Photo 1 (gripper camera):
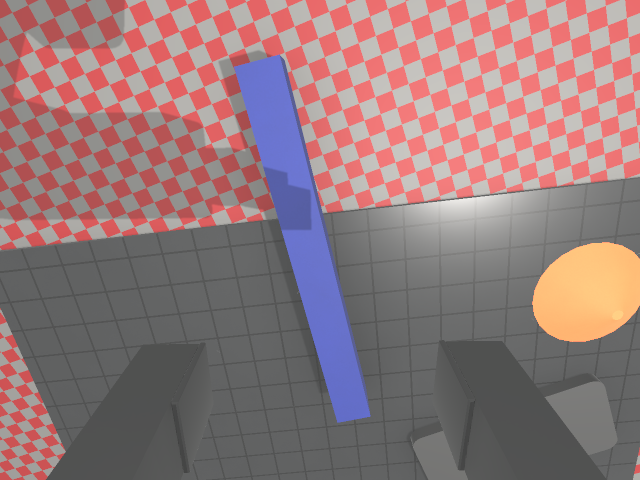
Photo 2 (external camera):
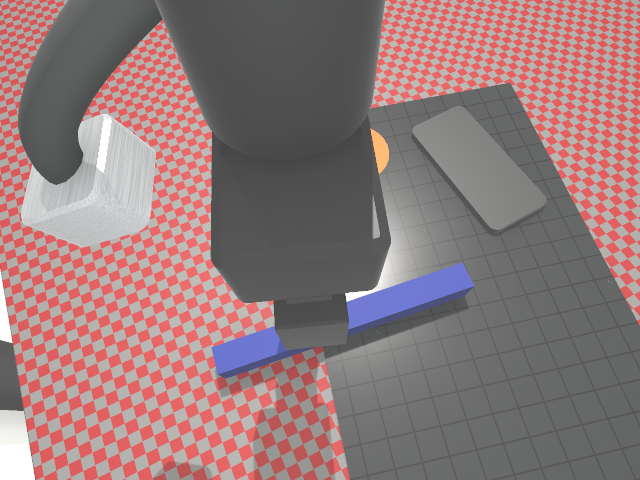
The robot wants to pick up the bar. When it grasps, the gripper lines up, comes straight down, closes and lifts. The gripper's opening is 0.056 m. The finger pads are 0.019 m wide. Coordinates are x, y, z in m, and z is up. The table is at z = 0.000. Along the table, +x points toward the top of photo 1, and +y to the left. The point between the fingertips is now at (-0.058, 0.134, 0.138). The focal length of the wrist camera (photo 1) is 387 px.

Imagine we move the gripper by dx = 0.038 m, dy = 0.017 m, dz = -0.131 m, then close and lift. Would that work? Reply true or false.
true

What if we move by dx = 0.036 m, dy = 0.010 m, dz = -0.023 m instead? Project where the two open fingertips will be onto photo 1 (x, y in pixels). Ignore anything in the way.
(183, 208) and (388, 205)

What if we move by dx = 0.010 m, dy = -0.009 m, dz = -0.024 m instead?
(259, 290) and (446, 288)
